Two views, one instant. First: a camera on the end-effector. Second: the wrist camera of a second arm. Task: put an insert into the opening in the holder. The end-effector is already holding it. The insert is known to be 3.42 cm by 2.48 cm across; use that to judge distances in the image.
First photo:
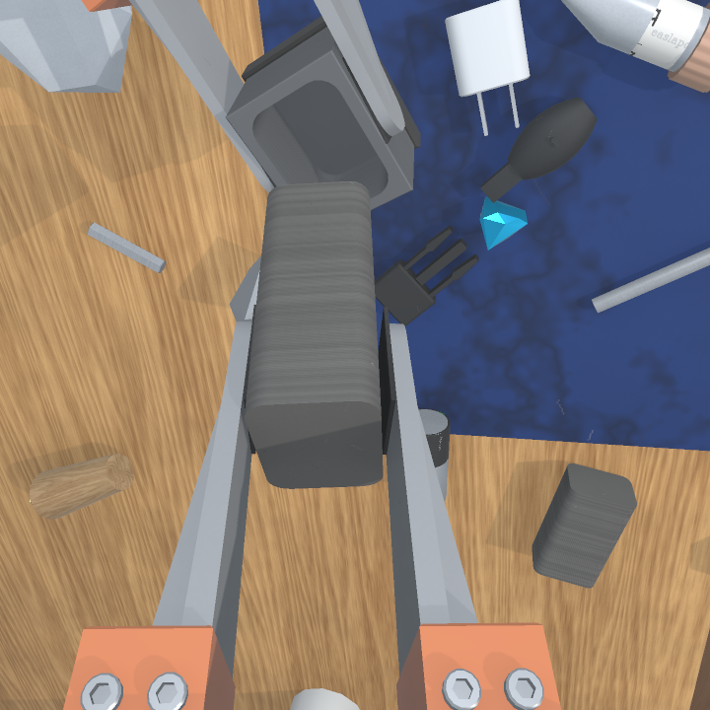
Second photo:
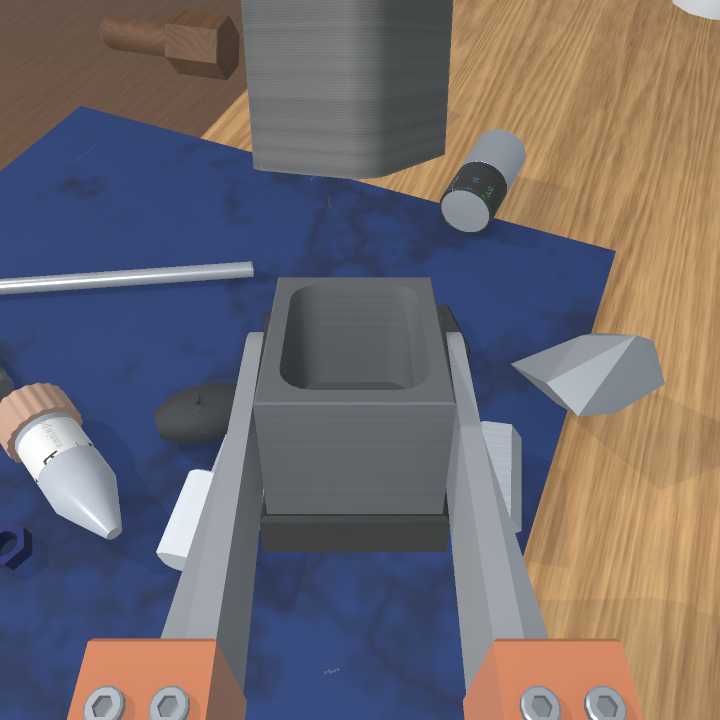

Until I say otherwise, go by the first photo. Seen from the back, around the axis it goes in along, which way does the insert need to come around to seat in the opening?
Counterclockwise
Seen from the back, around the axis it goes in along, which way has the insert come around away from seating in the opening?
Clockwise
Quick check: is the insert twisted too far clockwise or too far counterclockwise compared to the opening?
clockwise
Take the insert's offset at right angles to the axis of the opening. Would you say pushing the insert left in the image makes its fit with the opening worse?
No
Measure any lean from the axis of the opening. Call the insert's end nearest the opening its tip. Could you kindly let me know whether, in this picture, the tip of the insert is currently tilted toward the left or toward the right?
The tip is tilted toward the left.
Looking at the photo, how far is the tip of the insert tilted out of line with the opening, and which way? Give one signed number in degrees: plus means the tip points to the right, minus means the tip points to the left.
-8°
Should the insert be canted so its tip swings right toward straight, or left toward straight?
Right
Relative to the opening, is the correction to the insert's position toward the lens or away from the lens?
Toward the lens
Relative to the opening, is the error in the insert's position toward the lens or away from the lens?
Away from the lens
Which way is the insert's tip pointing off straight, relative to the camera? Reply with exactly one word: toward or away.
toward
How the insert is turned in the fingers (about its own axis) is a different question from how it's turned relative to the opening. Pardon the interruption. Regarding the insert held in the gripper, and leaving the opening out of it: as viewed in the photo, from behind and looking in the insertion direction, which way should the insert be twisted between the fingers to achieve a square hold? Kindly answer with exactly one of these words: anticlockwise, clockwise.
clockwise
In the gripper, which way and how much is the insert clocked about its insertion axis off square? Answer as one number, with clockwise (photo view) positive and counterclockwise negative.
-6°
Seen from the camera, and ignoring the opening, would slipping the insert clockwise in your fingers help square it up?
Yes
